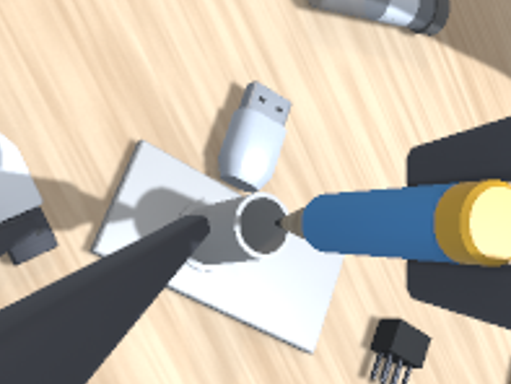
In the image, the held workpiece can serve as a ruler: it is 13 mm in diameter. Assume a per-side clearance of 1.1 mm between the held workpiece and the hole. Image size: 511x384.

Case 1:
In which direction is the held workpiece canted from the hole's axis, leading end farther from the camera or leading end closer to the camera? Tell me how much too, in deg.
11° farther
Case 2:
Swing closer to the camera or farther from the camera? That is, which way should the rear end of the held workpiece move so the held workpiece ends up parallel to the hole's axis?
Farther
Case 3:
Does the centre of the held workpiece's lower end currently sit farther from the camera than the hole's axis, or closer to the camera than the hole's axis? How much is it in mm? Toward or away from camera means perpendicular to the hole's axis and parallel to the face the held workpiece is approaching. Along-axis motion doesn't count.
2 mm closer
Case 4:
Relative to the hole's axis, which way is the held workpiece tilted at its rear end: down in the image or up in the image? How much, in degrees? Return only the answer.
4° down
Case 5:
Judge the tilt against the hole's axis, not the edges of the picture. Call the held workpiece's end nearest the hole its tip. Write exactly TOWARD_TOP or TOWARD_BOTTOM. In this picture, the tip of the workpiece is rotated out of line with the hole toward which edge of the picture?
TOWARD_TOP
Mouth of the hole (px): [264, 225]
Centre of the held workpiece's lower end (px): [277, 223]
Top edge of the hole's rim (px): [259, 197]
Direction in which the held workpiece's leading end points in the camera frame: [-0.41, 0.00, 0.91]
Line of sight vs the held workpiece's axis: 23°
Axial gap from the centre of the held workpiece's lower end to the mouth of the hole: 9 mm
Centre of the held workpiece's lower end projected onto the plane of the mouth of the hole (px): [258, 226]
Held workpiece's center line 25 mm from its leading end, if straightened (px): [336, 212]
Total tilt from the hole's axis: 12°
